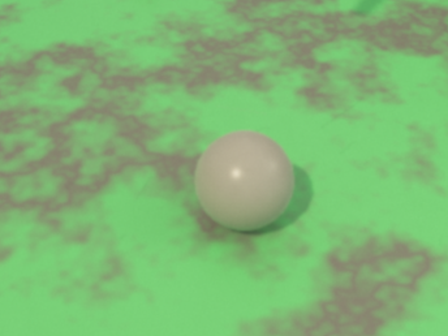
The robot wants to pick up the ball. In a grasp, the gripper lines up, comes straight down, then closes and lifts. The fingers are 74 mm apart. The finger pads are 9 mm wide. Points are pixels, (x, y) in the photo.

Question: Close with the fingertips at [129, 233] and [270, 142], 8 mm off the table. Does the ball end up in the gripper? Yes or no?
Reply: No
